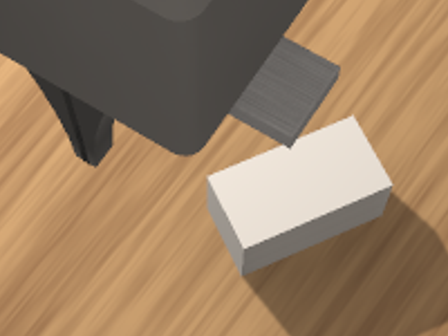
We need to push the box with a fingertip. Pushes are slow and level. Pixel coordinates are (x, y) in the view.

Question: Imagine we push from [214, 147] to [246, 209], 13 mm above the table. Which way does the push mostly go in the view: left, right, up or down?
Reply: down

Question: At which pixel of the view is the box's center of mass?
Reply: [296, 196]

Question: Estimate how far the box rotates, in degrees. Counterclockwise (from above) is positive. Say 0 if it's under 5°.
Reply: 26
